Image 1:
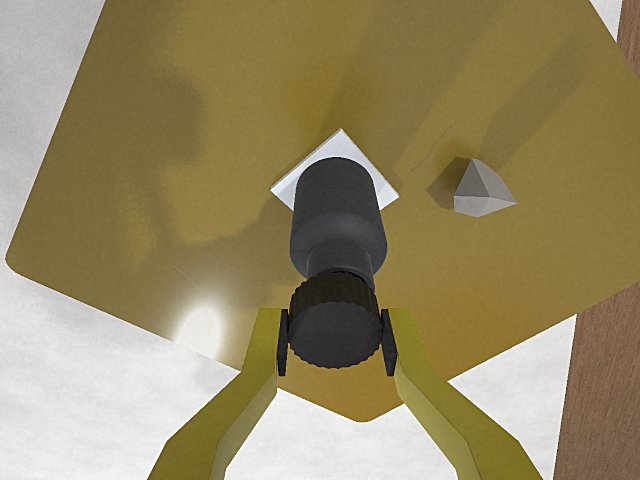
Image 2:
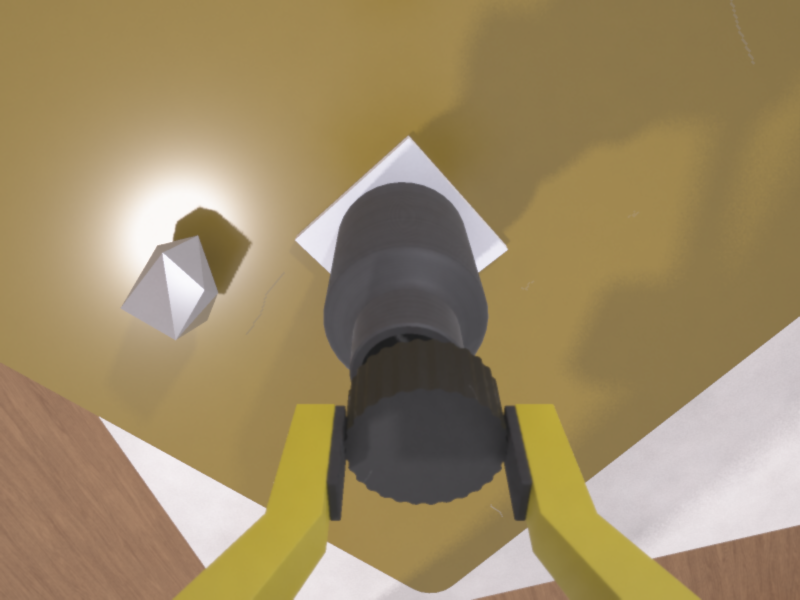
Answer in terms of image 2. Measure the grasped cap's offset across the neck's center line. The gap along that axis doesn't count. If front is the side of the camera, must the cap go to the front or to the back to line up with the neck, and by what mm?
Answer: To the front, 0.8 mm.

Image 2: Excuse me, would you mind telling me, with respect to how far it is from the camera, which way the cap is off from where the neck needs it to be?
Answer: Too far from the camera

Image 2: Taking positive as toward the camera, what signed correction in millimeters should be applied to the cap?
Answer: +0.8 mm

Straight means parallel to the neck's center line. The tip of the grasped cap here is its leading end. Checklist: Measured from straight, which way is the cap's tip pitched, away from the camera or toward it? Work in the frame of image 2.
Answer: The tip is pitched 5° toward the camera.

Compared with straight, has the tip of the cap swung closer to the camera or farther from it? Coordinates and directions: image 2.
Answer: closer

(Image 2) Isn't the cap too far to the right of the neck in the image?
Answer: Yes

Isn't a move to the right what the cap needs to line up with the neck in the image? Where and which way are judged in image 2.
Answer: No

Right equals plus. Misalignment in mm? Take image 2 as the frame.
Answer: 3.2 mm
